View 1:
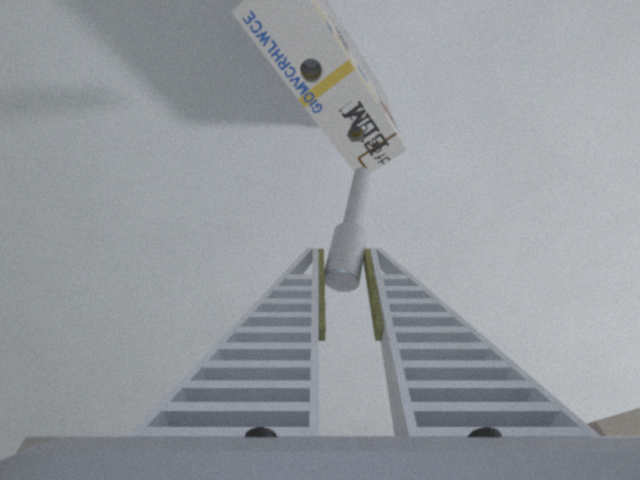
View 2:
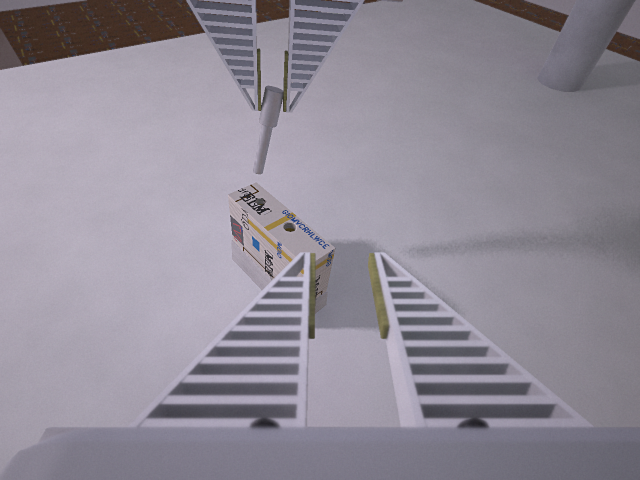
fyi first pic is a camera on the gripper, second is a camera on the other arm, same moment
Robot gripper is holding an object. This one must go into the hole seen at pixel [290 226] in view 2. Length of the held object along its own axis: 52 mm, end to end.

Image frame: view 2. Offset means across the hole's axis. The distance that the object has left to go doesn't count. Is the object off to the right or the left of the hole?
It's off to the left.
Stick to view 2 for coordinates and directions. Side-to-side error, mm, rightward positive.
-21 mm
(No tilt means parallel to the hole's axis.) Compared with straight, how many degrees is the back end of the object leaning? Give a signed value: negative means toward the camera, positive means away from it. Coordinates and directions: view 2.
+10°
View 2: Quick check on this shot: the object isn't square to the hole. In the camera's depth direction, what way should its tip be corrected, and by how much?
Away from the camera, 10°
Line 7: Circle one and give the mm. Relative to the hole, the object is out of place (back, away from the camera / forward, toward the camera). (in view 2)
Back, away from the camera, 32 mm
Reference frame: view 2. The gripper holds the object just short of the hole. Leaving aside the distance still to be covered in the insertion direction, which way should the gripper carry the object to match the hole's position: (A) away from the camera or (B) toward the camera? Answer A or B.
B
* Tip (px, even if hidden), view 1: [362, 173]
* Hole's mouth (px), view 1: [310, 70]
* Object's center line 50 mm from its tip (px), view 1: [341, 276]
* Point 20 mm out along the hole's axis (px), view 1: [309, 87]
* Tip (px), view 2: [257, 172]
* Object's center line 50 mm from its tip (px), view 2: [274, 92]
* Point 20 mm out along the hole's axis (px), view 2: [291, 202]
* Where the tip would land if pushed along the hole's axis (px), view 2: [258, 193]
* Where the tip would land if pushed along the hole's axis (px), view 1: [358, 154]
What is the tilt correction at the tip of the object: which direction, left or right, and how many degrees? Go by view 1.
Left, 13°
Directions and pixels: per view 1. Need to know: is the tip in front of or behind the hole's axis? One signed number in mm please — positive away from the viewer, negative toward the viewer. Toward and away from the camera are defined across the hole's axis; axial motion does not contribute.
35
